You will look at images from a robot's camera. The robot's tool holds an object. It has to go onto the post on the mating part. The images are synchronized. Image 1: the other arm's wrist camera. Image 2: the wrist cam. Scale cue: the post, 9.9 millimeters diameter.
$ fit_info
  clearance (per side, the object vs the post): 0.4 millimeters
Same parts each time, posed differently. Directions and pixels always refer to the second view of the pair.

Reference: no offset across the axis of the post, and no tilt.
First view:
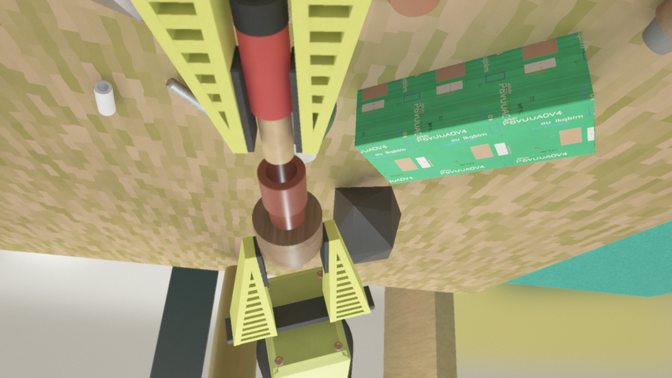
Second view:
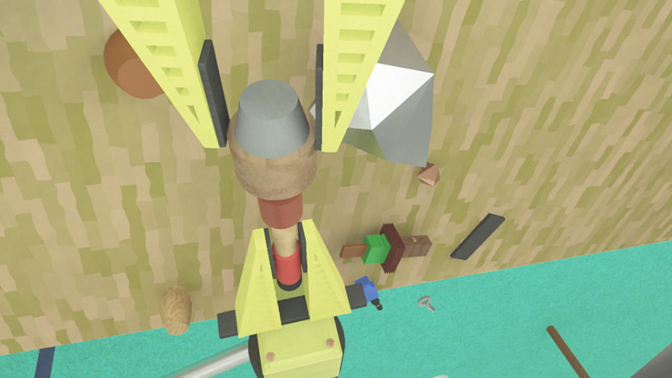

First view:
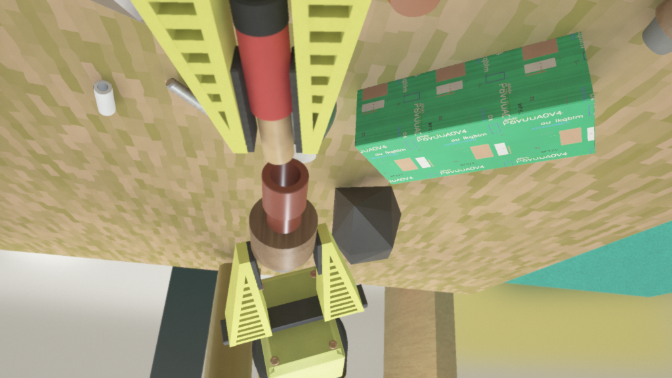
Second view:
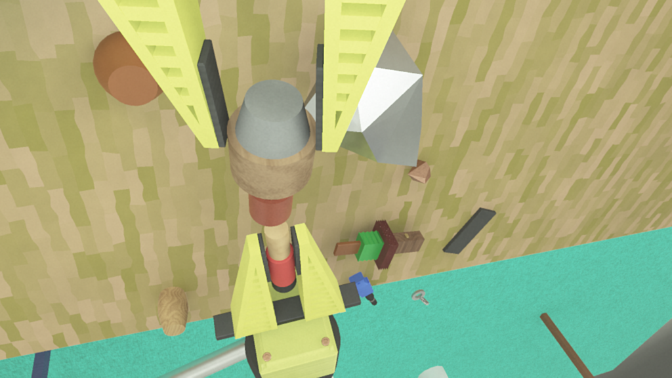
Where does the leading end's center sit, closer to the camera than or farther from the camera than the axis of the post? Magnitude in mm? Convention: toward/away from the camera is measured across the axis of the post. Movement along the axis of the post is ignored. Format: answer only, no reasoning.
farther, 1.6 mm

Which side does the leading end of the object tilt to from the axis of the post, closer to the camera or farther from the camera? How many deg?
farther, 2 deg

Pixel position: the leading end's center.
(270, 208)

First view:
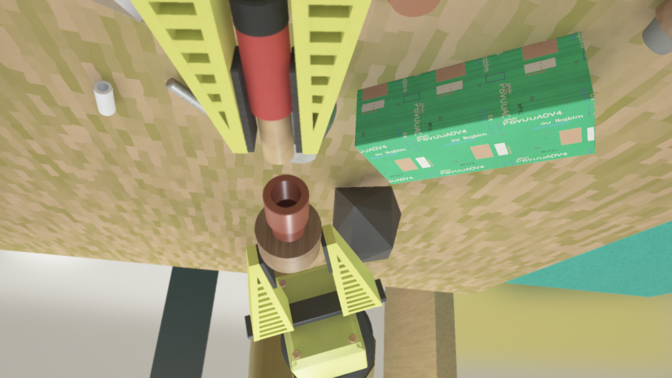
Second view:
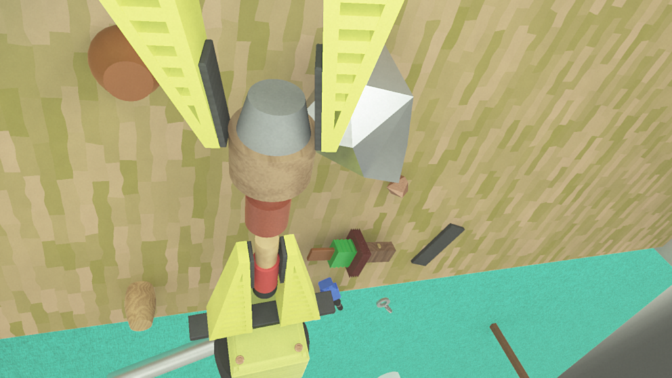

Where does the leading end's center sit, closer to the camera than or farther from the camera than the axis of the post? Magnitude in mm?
closer, 2.5 mm

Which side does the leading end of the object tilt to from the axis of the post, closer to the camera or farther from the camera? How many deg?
closer, 7 deg

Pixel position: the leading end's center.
(266, 220)

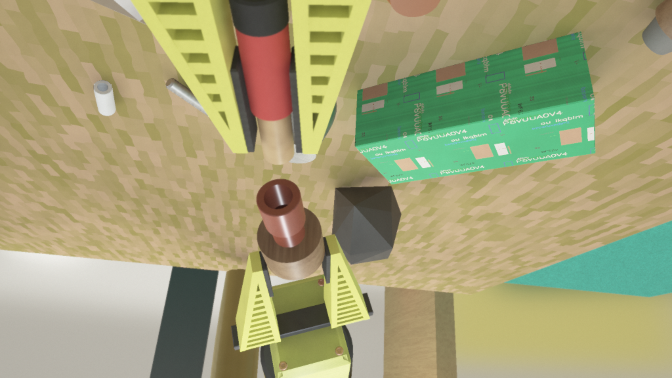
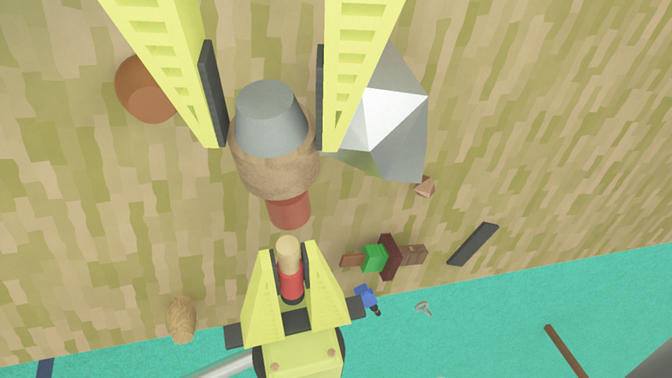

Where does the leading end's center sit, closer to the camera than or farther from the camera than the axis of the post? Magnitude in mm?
farther, 0.5 mm

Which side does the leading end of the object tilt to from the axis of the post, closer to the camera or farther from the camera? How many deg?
closer, 1 deg

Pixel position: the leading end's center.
(290, 212)
